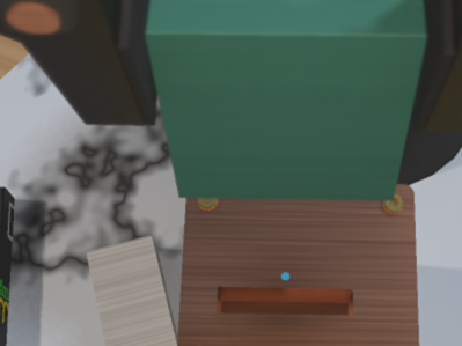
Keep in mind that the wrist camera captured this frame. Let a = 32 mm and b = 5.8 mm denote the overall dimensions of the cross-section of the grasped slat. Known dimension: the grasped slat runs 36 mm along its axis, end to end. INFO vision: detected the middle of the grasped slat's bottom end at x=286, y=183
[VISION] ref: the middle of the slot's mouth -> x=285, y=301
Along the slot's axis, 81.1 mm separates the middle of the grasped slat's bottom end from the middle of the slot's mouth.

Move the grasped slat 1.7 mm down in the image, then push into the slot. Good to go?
No. That move goes the wrong way. Tilt the grasped slat's upper end 11° down in the image, pivoting on its lower end. Move the grasped slat 1.7 mm up in the image. Then slide it straight in.
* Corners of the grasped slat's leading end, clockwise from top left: x=182, y=166, x=391, y=169, x=393, y=201, x=179, y=198
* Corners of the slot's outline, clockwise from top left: x=217, y=286, x=352, y=289, x=353, y=315, x=216, y=313
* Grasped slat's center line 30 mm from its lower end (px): x=286, y=49
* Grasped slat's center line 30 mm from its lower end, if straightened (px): x=288, y=90
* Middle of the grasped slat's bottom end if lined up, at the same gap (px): x=288, y=173
